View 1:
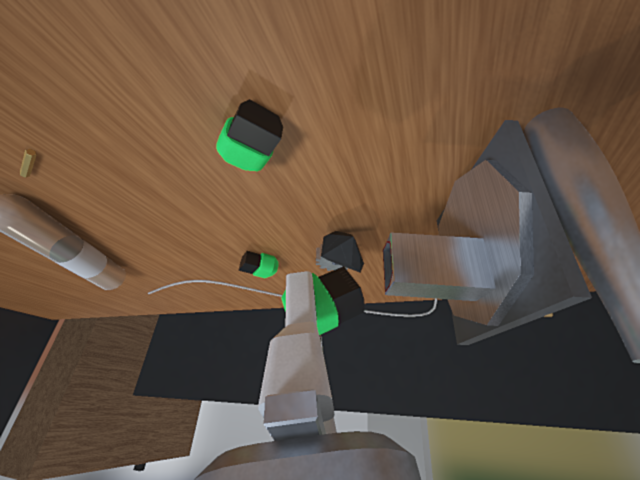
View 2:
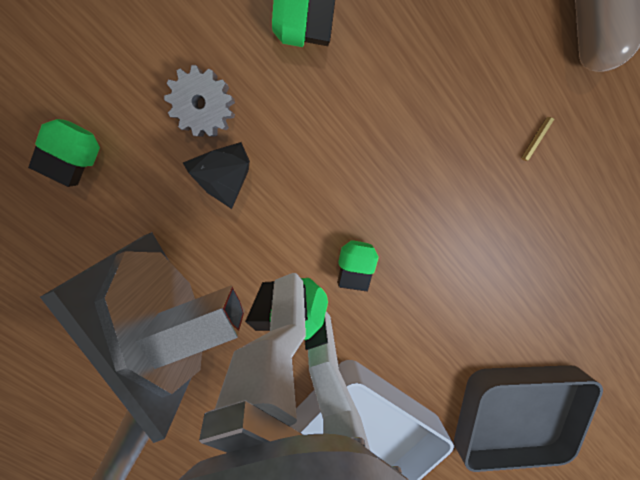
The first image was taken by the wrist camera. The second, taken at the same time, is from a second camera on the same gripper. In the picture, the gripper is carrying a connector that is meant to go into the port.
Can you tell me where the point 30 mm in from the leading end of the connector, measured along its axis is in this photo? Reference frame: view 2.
(315, 307)
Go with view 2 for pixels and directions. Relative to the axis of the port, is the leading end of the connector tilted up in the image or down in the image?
Up
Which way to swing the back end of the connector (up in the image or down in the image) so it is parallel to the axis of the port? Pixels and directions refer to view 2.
Up
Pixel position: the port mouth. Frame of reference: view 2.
(234, 309)
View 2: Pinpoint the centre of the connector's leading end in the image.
(261, 308)
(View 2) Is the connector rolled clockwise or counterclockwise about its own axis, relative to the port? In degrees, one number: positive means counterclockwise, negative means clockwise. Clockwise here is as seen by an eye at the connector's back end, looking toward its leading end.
+22
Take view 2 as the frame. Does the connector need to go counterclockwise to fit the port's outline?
No
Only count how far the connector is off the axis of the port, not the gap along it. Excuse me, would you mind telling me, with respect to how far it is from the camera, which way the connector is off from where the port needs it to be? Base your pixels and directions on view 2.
Too near the camera
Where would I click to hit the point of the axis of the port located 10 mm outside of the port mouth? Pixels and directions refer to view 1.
(367, 262)
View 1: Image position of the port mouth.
(387, 264)
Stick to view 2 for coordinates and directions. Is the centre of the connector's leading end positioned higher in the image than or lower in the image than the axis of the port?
Lower
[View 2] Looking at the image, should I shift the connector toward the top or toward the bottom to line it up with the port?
Shift it toward the top of the image.
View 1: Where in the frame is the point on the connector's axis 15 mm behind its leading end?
(323, 299)
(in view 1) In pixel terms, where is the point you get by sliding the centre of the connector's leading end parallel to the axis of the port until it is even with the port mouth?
(388, 288)
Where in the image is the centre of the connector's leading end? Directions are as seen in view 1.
(352, 286)
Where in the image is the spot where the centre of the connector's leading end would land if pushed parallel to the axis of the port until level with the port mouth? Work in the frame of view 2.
(229, 321)
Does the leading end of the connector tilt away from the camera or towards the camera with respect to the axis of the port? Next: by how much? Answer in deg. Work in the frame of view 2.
Away, 26 degrees
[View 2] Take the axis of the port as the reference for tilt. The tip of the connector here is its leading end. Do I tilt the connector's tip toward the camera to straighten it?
Yes.
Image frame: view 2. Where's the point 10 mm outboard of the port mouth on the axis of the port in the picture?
(252, 302)
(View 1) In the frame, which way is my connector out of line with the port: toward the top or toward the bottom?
bottom
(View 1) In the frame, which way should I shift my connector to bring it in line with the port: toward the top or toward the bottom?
top
